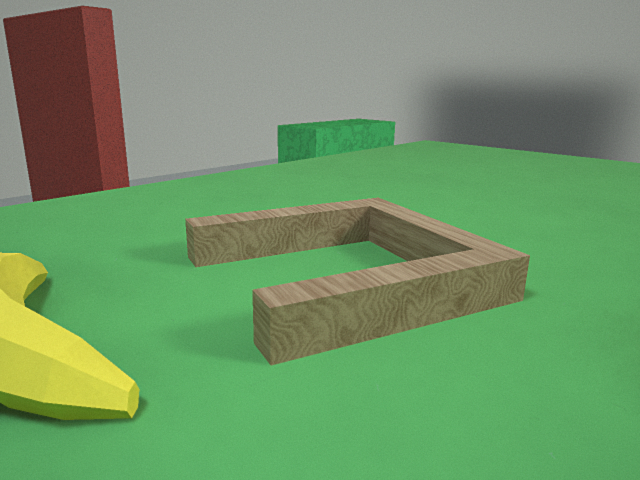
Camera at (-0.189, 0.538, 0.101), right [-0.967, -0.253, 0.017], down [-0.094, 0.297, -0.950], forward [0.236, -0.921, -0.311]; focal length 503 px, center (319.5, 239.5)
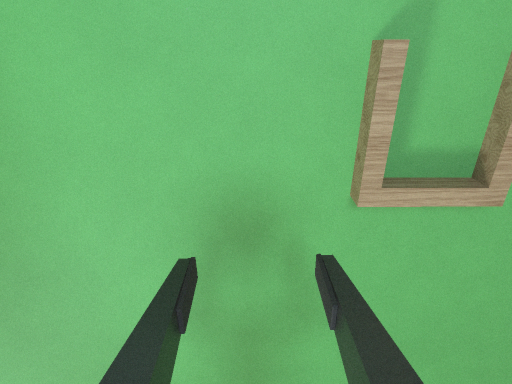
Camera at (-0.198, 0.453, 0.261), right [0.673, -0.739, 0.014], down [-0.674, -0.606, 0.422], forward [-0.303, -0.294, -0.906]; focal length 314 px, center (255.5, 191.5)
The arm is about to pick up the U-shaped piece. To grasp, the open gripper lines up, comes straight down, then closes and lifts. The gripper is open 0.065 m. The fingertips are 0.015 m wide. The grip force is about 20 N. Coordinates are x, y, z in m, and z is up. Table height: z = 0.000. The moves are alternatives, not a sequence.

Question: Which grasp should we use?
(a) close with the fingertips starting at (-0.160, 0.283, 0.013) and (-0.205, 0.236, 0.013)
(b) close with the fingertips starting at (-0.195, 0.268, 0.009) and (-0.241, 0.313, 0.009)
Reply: (a)

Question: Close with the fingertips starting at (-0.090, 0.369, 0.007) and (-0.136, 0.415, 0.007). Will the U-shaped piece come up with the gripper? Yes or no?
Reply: No

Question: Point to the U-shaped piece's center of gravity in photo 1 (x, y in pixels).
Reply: (364, 252)

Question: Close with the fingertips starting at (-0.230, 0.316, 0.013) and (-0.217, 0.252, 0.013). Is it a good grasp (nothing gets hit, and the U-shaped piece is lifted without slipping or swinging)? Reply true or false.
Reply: false

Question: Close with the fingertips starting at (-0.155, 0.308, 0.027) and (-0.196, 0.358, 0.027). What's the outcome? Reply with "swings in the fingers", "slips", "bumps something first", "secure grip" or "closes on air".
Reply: closes on air

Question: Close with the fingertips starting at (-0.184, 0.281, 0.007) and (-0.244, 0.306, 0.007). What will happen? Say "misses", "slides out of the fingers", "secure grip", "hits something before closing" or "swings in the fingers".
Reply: hits something before closing

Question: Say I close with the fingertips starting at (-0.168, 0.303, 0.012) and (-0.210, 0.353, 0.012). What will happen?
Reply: It's held firmly, and lifts cleanly.

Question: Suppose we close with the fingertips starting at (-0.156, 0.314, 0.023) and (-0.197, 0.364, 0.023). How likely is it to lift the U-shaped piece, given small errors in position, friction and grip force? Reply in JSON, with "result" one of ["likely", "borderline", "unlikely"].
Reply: {"result": "borderline"}

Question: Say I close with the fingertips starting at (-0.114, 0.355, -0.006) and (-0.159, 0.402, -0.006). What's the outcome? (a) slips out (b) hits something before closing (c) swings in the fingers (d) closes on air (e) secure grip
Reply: b
